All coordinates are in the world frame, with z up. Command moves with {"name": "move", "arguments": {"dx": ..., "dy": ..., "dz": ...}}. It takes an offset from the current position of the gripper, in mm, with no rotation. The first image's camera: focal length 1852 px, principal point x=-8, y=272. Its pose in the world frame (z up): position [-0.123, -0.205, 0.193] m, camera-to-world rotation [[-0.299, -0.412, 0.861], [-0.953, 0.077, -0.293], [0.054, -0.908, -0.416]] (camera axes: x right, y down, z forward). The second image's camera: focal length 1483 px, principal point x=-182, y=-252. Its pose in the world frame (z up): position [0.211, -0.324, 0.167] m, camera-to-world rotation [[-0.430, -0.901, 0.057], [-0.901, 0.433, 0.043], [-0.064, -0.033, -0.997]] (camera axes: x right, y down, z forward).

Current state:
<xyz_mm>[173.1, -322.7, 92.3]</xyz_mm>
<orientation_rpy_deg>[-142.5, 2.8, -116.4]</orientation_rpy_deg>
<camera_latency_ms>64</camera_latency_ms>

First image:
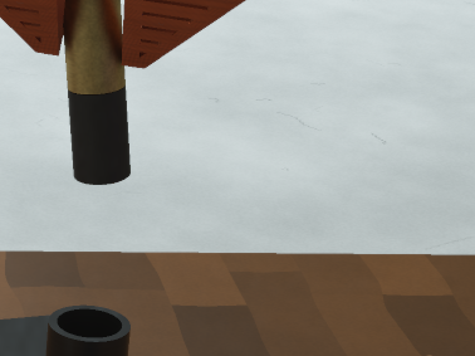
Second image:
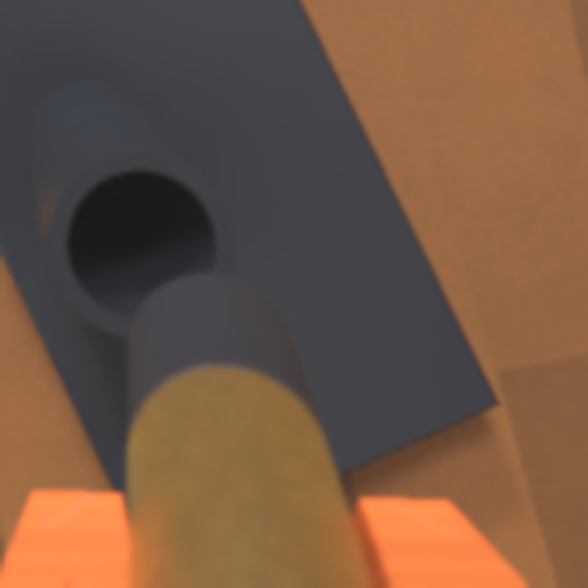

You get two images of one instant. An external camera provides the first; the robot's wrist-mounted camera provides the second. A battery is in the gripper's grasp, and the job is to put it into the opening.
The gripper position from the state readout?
[173.1, -322.7, 92.3]

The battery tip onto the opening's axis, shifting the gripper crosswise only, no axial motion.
{"name": "move", "arguments": {"dx": -1.6, "dy": 0.7, "dz": 0.0}}

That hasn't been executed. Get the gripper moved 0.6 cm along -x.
{"name": "move", "arguments": {"dx": -6.0, "dy": 0.0, "dz": 0.0}}
